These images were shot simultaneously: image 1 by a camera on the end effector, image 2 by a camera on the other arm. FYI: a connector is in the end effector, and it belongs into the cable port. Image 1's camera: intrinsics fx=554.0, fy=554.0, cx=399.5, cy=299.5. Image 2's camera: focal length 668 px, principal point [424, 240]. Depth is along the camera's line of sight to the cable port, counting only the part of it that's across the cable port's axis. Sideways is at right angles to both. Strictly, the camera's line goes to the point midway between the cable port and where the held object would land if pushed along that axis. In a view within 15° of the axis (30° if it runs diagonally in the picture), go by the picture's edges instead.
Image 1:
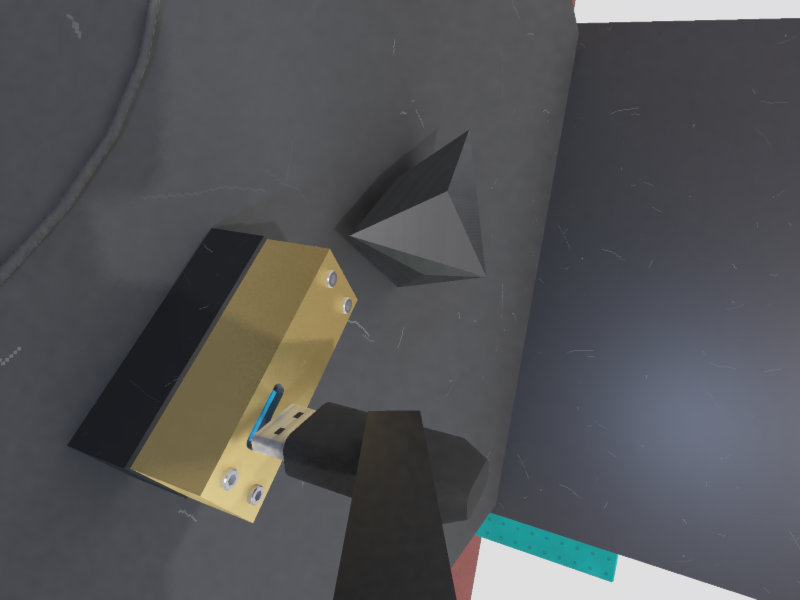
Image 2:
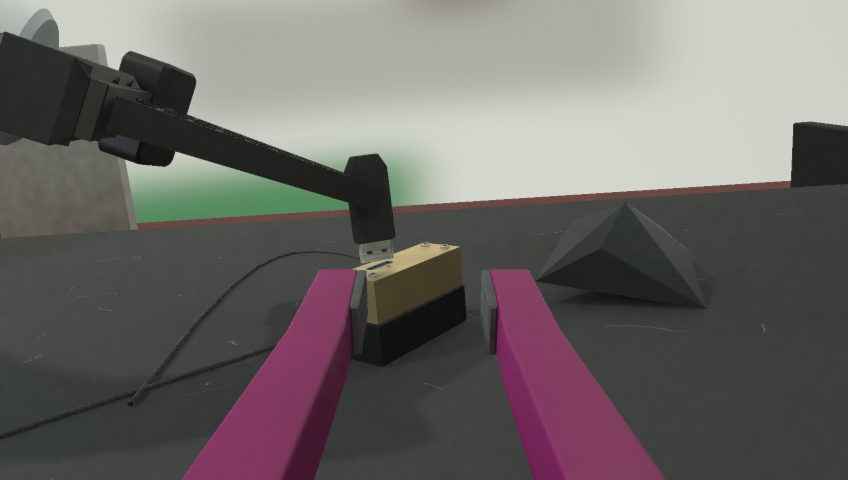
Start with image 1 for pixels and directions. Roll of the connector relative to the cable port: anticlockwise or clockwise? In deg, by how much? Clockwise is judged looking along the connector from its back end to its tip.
36.0° clockwise
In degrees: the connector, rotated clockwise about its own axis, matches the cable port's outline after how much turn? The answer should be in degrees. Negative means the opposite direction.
-36.0
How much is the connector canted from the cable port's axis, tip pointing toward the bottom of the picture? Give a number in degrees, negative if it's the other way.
0.4
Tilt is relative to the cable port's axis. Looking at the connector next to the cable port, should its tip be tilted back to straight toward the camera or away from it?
Its tip should be tilted back toward the camera.
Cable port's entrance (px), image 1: [265, 416]
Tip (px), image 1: [273, 426]
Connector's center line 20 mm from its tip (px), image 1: [349, 449]
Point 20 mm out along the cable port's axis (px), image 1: [340, 439]
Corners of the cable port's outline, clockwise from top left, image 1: [277, 380], [285, 389], [254, 452], [244, 445]
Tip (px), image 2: [377, 260]
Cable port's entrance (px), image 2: [379, 265]
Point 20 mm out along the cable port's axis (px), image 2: [375, 223]
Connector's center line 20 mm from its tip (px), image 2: [371, 218]
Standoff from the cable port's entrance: 3 mm
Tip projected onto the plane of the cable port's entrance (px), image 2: [377, 266]
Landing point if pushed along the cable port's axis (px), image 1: [263, 422]
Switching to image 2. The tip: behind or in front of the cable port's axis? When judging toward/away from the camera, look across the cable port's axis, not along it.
In front
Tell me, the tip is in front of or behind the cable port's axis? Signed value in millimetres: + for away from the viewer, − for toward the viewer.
-1
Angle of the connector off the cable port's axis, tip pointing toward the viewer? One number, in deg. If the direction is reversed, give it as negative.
1.4
